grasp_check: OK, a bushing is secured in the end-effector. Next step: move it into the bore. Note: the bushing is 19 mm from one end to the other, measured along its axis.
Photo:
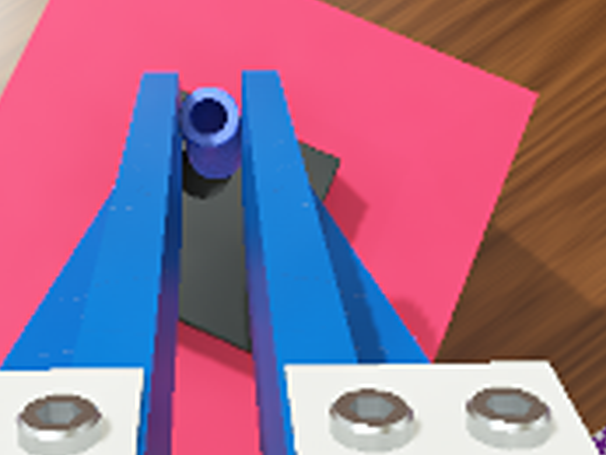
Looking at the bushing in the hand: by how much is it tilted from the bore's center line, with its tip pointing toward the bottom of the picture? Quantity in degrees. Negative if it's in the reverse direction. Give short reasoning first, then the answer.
Tip at (216, 151)
10 mm back along its center line: (212, 134)
If it were straight, that would be at (216, 138)
The difference has a component of 4.8 px toward the top of the picture
At about 7.24 px/mm, that's 4.8 / 7.24 = 0.7 mm
Its top leans asin(0.7 / 10) = 4° that way, so its tip points toward the bottom of the picture
So: 4
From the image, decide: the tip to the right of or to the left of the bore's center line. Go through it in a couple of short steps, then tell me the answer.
Tip at (216, 151), bore at (202, 170)
Gap along the axis ≈ 25.0 mm
Pushed straight in, it lands at (216, 177)
Its miss has a component of 13.6 px to the right
Scale that way ≈ 6.14 px/mm
Offset = 13.6 / 6.14 = 2.2 mm
So: Right
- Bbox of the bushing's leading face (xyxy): [188, 124, 244, 179]
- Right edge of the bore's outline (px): (231, 170)
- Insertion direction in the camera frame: [0.00, 0.25, 0.97]
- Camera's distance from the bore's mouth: 20.6 cm
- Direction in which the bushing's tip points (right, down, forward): [0.05, 0.32, 0.95]
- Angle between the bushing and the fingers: 32°
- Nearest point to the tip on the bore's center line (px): (201, 143)
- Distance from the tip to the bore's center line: 2.5 mm
